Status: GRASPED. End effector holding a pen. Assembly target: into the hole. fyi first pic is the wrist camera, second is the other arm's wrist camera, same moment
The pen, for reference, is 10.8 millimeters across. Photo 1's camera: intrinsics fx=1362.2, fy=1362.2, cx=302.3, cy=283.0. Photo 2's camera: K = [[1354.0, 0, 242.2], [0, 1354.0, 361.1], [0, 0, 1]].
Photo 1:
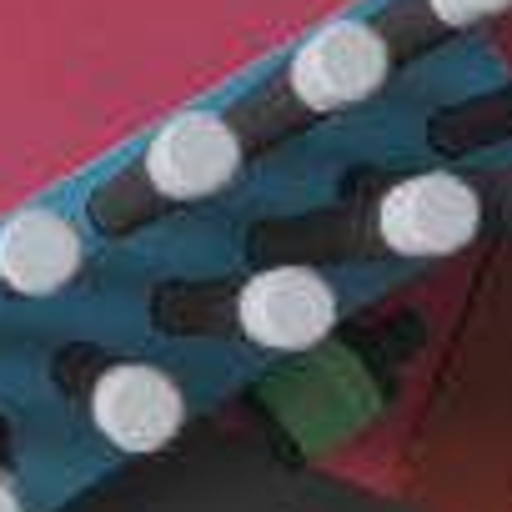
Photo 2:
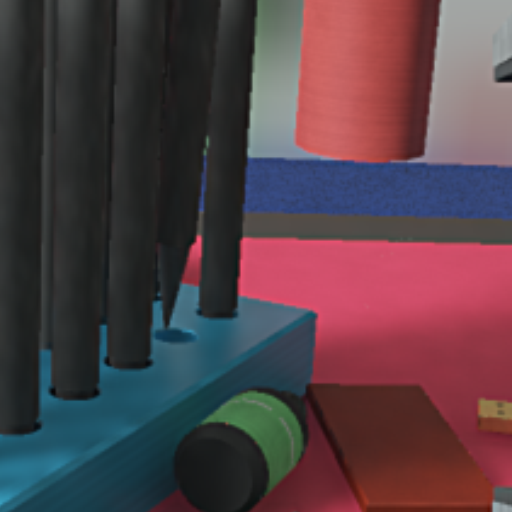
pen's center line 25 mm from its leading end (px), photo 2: (174, 235)
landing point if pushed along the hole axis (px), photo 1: (345, 197)
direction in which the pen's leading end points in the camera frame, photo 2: [-0.11, 0.91, 0.40]
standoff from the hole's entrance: 3 mm
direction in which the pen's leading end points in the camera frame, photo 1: [-0.24, -0.07, 0.97]
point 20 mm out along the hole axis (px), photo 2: (179, 260)
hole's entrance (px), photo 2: (175, 335)
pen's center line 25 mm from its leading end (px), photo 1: (383, 197)
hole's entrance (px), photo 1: (363, 188)

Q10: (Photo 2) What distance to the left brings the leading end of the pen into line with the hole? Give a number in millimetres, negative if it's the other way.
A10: -3

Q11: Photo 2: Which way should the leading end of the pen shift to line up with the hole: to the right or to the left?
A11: right

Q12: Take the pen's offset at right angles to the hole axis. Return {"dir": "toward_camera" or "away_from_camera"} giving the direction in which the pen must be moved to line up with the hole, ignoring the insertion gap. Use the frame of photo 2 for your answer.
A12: {"dir": "away_from_camera"}

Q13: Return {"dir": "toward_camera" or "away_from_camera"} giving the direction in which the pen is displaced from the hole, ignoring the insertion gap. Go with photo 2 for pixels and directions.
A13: {"dir": "toward_camera"}
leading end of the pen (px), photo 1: (349, 196)
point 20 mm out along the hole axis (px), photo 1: (391, 180)
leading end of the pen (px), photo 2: (165, 328)

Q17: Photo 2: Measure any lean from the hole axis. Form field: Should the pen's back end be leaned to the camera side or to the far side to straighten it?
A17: The back end should be leaned 4° to the far side.
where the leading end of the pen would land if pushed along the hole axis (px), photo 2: (165, 339)
